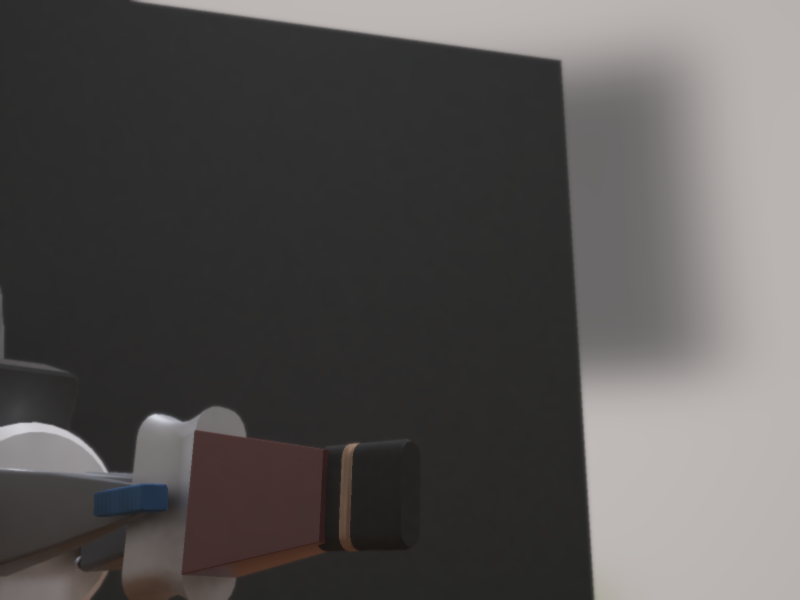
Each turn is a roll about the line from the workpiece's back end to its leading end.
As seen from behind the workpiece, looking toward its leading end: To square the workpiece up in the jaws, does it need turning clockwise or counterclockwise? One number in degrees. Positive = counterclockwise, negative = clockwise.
-5

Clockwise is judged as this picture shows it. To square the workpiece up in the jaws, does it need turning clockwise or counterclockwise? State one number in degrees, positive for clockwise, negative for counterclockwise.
-5

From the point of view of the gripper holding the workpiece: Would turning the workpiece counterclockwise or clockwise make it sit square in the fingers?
Clockwise
